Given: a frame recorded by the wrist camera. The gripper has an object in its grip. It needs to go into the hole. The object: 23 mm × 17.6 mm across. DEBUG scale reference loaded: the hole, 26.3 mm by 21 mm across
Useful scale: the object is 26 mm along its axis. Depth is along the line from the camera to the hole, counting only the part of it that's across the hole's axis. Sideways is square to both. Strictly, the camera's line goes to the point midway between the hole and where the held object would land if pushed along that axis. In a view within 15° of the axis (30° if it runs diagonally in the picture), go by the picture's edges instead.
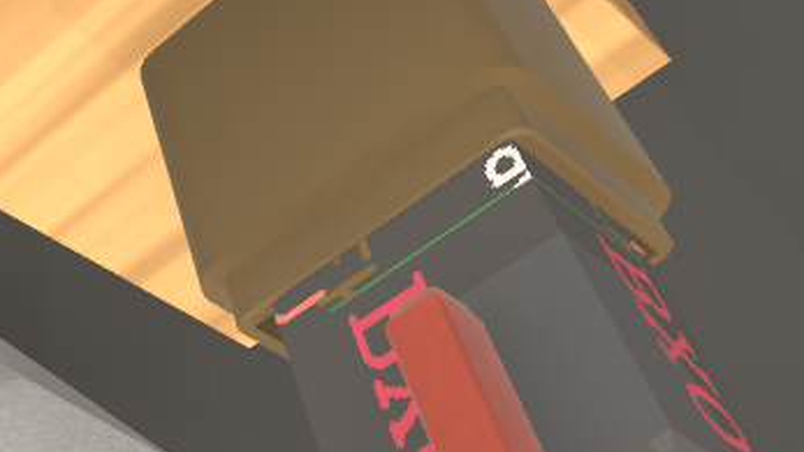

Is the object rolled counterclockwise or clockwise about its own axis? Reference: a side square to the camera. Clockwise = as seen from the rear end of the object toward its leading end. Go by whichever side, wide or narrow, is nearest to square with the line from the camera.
counterclockwise

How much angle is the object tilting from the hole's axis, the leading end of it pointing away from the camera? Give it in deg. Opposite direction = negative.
0

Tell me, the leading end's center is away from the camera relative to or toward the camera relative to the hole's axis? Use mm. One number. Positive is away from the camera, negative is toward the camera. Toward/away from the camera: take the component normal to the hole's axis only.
-5
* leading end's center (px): [447, 262]
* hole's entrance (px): [455, 290]
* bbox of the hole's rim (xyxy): [253, 143, 658, 411]
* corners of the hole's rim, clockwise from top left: [253, 326], [519, 143], [658, 253], [402, 411]
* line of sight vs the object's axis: 54°
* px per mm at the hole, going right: 12.5
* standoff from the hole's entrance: 1 mm
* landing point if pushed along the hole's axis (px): [443, 254]
